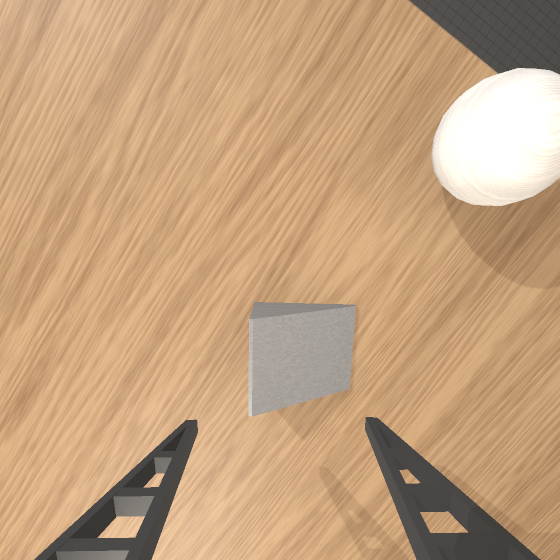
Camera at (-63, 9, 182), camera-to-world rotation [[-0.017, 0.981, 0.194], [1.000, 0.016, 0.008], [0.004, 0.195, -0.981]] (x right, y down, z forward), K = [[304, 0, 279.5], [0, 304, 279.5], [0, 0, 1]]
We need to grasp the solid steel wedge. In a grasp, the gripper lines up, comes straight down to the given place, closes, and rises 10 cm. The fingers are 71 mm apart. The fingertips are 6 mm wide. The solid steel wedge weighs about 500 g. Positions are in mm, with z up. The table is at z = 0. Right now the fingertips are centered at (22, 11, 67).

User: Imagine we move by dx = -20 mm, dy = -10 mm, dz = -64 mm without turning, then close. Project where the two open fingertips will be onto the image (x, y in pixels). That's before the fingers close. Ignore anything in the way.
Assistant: (207, 327) and (323, 326)

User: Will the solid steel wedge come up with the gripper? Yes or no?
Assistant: No

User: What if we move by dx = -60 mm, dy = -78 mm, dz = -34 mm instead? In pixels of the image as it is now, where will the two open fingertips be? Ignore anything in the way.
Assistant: (52, 270) and (196, 268)

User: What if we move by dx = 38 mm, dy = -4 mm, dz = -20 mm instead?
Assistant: (202, 465) and (341, 463)
